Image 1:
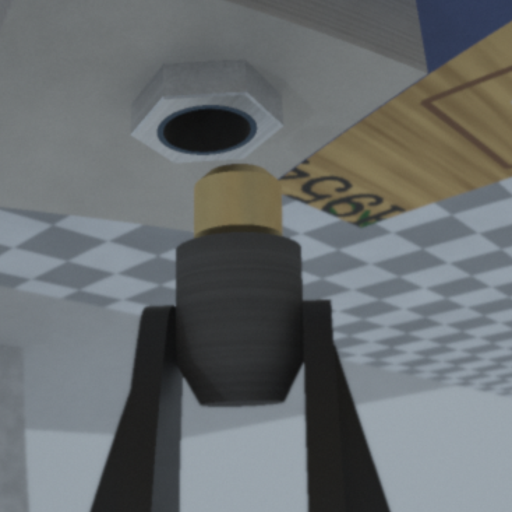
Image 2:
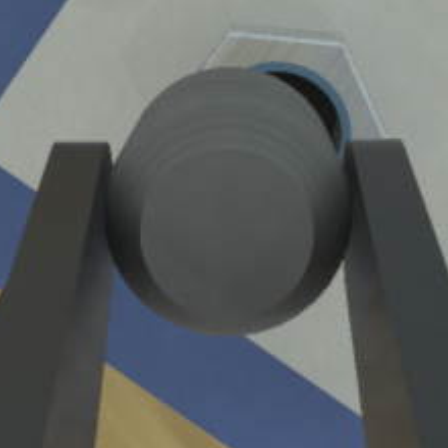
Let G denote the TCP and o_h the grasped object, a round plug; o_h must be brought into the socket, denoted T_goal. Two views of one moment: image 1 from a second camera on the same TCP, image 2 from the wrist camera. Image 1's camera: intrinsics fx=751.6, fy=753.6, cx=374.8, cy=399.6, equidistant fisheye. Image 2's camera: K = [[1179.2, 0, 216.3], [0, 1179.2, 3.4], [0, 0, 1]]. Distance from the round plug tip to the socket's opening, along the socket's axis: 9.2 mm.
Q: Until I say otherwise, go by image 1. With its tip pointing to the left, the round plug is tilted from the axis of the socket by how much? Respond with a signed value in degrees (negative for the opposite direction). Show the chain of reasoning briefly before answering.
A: Tip at x=237, y=174
30 mm back along its center line: x=240, y=342
If it were straight, that would be at x=247, y=338
The difference has a component of 7.2 px to the left
At about 5.97 px/mm, that's 7.2 / 5.97 = 1.2 mm
Its tail end leans asin(1.2 / 30) = 2° that way, so its tip points to the right
=> -2
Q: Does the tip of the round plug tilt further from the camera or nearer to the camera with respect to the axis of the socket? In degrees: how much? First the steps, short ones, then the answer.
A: Tip at x=237, y=174
30 mm back along its center line: x=240, y=342
If it were straight, that would be at x=247, y=338
The difference has a component of 4.0 px further from the camera
At about 1.46 px/mm, that's 4.0 / 1.46 = 2.7 mm
Its tail end leans asin(2.7 / 30) = 5° that way, so its tip points nearer to the camera
=> nearer, 5°
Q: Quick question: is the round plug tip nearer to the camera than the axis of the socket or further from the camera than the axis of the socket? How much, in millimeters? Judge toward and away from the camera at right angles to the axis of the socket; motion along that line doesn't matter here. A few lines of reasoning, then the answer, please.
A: Image 1: tip at x=237, y=174, socket at x=206, y=131
Image 2: tip at x=230, y=147, socket at x=276, y=134
Let g be the gap along the axis, d the offset away from image 1's camera, and s the offset to the right in image 1
s ≈ 5.3 mm
In image 1 it looks 8.0 mm out along the axis: 0.87 g + 0.5 d - 0.01 s = 8.0
In image 2 it looks 1.9 mm out along the axis: 0.25 g - 0.97 d - 0.03 s = 1.9
Solving: g = 9.1 mm, d = 0.2 mm
=> further, 0.2 mm
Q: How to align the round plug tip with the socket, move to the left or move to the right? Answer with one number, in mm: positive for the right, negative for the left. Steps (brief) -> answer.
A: Tip at x=237, y=174, socket at x=206, y=131
Gap along the axis ≈ 9.2 mm
Pushed straight in, it lands at x=236, y=130
Its miss has a component of 29.1 px to the right
Scale that way ≈ 5.51 px/mm
Offset = 29.1 / 5.51 = 5.3 mm
=> -5.3
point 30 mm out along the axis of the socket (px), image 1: x=212, y=287
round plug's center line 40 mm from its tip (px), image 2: x=226, y=233
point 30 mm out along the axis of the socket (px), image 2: x=271, y=210
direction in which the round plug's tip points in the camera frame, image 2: [0.02, -0.05, 1.00]
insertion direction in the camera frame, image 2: [0.07, -0.14, 0.99]
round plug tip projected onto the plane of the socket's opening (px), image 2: x=234, y=128
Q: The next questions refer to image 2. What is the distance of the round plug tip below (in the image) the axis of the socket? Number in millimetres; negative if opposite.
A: -0.7
